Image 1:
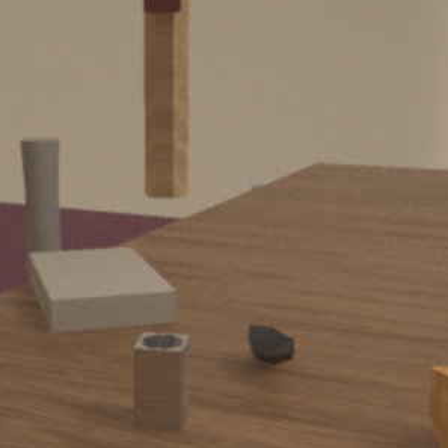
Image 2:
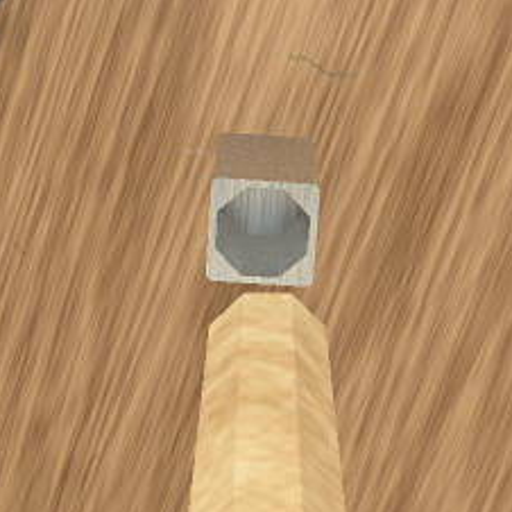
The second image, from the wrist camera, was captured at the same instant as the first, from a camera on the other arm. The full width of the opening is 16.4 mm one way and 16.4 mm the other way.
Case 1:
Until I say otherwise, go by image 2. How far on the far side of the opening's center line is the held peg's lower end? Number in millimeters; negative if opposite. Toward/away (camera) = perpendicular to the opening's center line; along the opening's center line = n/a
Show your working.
Image 2: tip at (267, 348), opening at (262, 232)
Image 1: tip at (167, 195), opening at (162, 341)
Let g be the gap along the axis, d the offset away from image 2's camera, and s the offset to the right in image 2
s ≈ 0.8 mm
In image 2 it looks 15.6 mm out along the axis: 0.3 g + 0.95 d - 0.01 s = 15.6
In image 1 it looks 54.5 mm out along the axis: 0.94 g + 0.04 d - 0.33 s = 54.5
Solving: g = 58.3 mm, d = -2.0 mm
=> -2.0
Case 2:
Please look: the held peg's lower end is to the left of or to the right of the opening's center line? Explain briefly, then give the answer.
Tip at (267, 348), opening at (262, 232)
Gap along the axis ≈ 58.2 mm
Pushed straight in, it lands at (267, 221)
Its miss has a component of 4.6 px to the right
Scale that way ≈ 5.69 px/mm
Offset = 4.6 / 5.69 = 0.8 mm
=> Right
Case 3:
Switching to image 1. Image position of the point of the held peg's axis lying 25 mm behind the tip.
(167, 127)
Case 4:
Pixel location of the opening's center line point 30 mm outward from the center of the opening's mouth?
(161, 267)
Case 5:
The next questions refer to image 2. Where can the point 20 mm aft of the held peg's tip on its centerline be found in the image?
(267, 411)
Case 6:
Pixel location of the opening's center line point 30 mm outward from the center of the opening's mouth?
(262, 291)
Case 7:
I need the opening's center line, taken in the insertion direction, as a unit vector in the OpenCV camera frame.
[0.00, -0.27, 0.96]
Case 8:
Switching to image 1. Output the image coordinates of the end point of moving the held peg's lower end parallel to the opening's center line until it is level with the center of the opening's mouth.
(166, 342)
